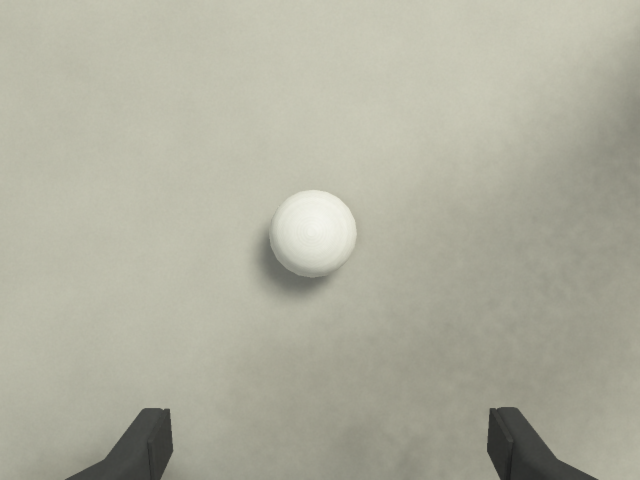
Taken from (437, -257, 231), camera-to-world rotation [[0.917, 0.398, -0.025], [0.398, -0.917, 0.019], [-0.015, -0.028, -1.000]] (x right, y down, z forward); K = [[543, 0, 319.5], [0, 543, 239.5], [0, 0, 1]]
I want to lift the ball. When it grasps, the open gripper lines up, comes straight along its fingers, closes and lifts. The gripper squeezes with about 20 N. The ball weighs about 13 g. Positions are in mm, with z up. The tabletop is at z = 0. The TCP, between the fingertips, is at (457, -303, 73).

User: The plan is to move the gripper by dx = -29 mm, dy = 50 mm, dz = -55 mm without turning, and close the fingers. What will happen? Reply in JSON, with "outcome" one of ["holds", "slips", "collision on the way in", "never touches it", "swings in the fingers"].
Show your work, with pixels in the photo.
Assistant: Open fingertips: (195, 237) and (427, 236)
Their height above the table: 18 mm
Way in: clear.
The fingers overlap it by 16 mm from their tips.
Width at the pads: 33 mm
Once gripped, the pads press on it about 10° from head-on.
Weight: about 13 g
Center of mass: (312, 233)
The pads can hold that.
Answer: {"outcome": "holds"}
